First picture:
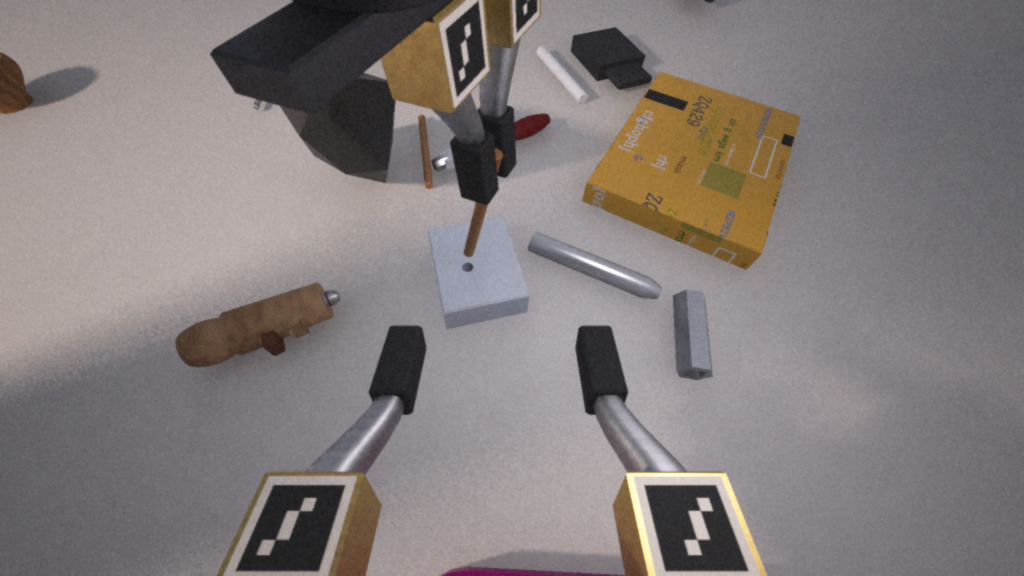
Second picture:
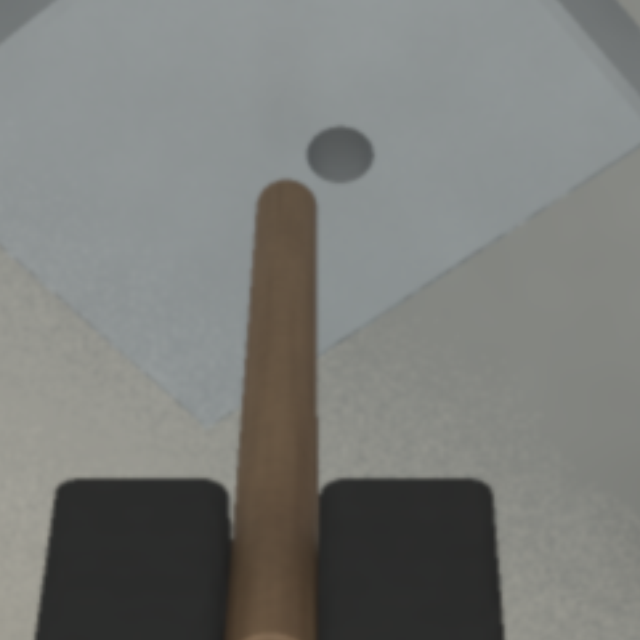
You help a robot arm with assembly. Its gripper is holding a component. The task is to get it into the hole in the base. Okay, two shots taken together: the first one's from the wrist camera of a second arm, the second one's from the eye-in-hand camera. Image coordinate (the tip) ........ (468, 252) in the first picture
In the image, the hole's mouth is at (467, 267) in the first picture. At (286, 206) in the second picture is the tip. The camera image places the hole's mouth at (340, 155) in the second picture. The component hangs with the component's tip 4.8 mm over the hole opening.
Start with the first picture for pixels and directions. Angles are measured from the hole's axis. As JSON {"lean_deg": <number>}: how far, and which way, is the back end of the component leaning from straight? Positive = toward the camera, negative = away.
{"lean_deg": 8}
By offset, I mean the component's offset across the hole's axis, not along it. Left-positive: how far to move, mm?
1.1 mm
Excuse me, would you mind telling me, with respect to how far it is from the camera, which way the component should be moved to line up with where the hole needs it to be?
Nearer the camera
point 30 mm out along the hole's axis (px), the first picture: (461, 219)
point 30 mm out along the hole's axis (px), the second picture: (342, 428)
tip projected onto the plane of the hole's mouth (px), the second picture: (287, 169)
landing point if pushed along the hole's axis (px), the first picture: (469, 259)
